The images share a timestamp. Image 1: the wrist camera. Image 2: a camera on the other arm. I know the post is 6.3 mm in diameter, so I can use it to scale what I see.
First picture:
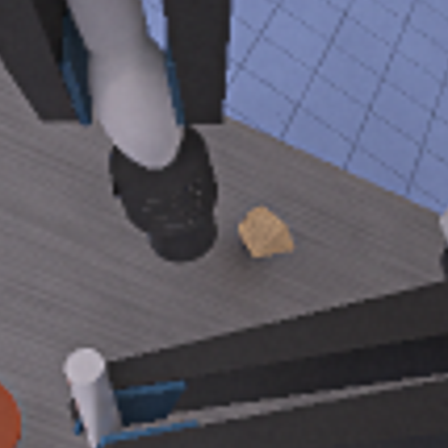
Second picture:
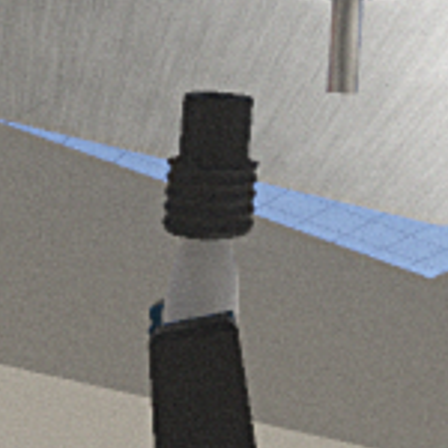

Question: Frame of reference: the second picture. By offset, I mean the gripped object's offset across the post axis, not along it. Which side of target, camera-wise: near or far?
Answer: Near.
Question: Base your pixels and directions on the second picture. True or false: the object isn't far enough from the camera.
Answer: True
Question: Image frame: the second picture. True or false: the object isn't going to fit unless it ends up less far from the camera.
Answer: False
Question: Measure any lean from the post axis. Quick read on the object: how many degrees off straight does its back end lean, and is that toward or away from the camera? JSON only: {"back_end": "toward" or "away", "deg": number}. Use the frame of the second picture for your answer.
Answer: {"back_end": "away", "deg": 6}
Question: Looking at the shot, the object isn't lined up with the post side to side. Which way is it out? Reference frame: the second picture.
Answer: Left
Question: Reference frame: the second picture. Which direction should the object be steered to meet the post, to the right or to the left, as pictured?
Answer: It should be steered to the right.
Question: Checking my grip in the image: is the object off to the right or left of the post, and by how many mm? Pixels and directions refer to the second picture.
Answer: Left, 23 mm
